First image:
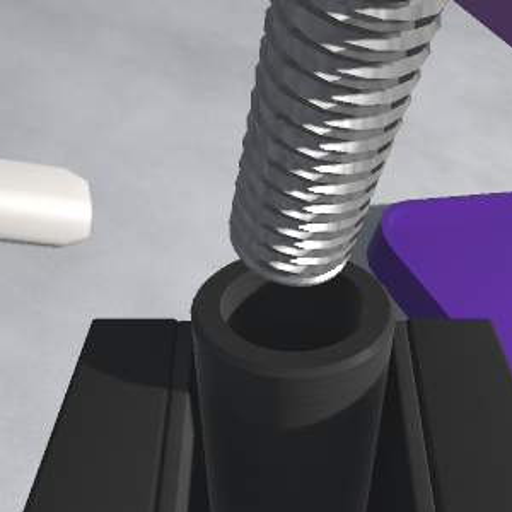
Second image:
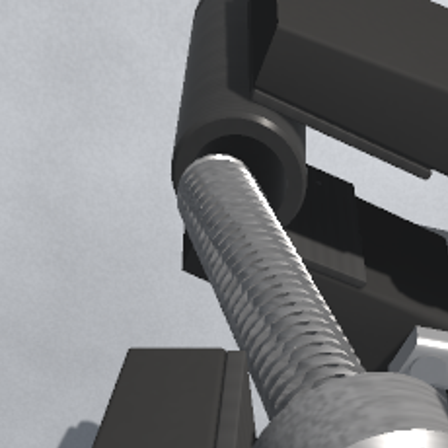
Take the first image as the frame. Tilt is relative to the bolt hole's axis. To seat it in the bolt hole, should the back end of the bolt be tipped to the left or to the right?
left
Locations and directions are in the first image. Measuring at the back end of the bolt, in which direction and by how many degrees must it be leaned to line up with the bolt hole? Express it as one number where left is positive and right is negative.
+11°
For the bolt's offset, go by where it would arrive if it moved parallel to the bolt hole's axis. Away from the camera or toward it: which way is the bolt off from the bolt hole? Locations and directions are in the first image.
away
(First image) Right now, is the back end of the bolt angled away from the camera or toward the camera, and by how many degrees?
Toward the camera, 13 degrees
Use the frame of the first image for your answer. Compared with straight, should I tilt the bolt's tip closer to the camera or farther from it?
Closer to the camera.
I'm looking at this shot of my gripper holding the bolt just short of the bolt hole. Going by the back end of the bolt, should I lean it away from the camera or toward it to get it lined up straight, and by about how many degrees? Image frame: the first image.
Away from the camera, 13°
